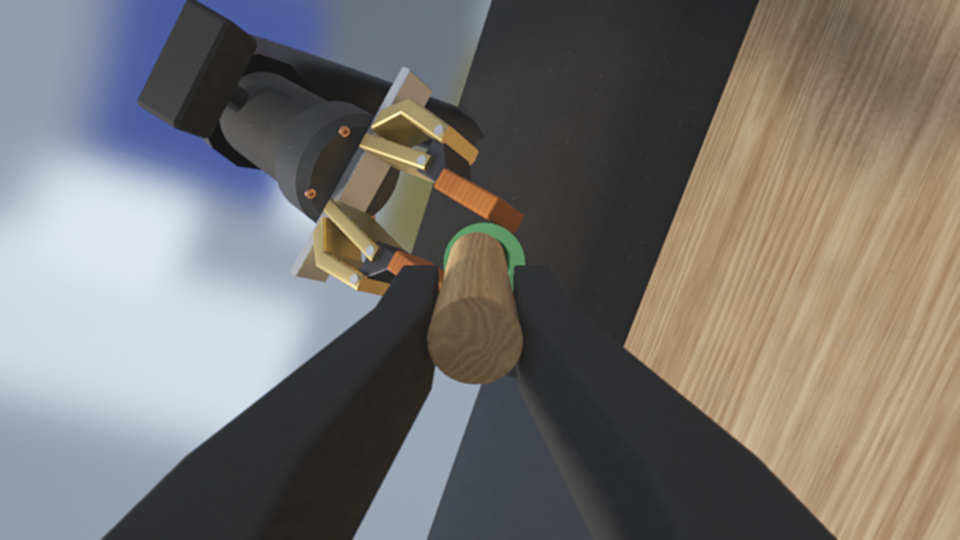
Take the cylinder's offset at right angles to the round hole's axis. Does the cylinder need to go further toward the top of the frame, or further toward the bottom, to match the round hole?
Further toward the bottom

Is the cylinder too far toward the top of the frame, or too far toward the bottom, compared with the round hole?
Too far toward the top

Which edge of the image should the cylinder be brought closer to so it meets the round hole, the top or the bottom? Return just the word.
bottom

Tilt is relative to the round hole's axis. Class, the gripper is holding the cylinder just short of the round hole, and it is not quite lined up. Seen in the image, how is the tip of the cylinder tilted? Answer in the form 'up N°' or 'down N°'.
up 9°

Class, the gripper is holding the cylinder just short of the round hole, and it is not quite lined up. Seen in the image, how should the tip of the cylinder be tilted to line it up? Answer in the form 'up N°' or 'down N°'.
down 9°

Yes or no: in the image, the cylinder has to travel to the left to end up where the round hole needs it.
No
